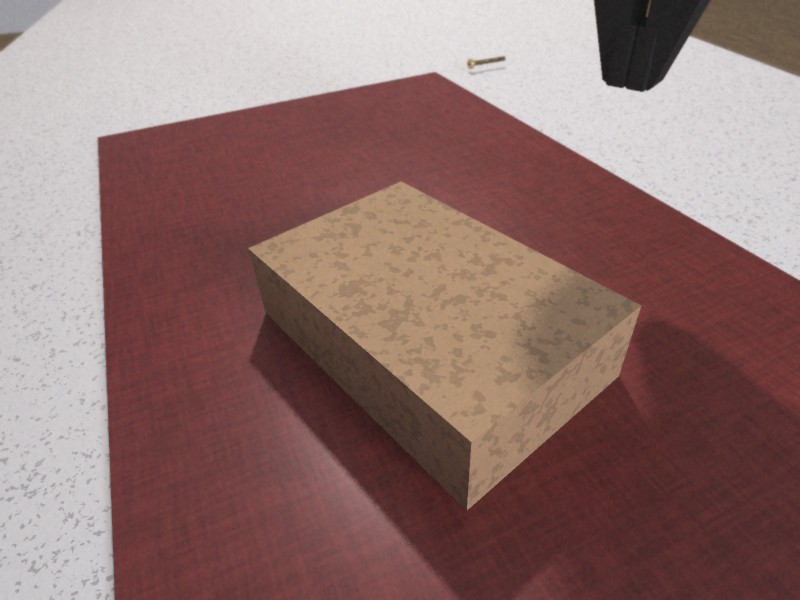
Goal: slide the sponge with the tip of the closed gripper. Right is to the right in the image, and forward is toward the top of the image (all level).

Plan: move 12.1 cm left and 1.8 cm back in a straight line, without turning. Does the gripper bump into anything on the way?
No
